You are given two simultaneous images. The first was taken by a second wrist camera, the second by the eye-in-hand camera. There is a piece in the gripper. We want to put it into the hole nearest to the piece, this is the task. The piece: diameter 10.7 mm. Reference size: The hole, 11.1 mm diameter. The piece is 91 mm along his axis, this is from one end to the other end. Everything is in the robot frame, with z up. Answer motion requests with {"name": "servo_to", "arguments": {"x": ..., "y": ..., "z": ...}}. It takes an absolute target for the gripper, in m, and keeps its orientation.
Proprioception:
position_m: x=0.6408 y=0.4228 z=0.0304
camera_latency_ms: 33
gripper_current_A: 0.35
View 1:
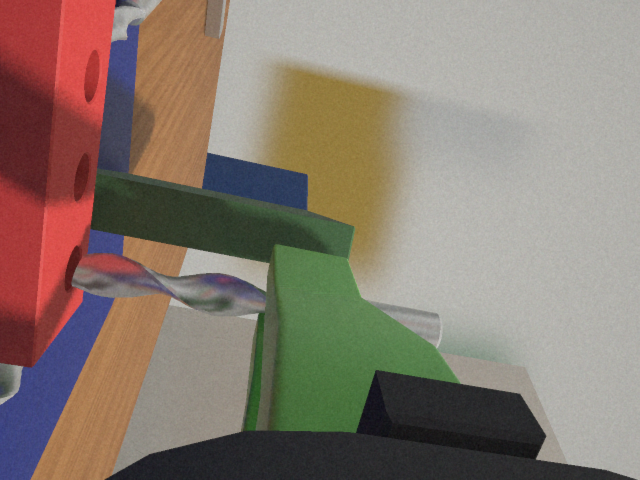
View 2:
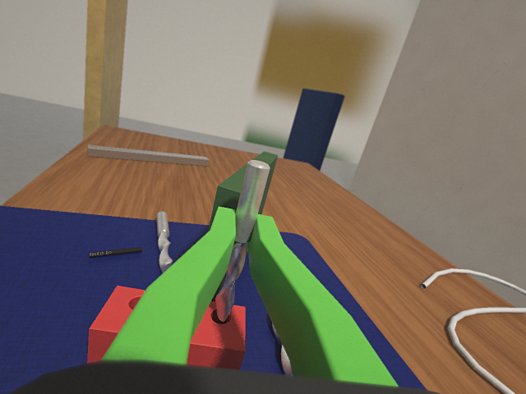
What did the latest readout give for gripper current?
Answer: 0.35 A
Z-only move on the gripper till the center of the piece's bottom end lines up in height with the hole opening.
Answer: {"name": "servo_to", "arguments": {"x": 0.6408, "y": 0.4228, "z": 0.0290}}
